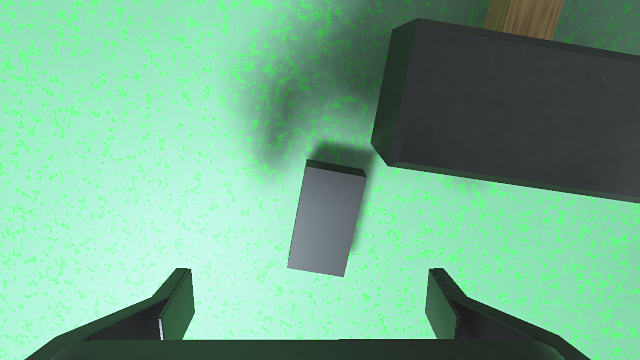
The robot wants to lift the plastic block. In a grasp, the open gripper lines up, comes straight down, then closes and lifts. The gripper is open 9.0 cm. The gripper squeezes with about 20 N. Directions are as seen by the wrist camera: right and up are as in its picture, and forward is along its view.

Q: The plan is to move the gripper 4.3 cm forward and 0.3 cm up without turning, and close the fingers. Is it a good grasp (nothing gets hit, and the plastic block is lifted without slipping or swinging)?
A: No.
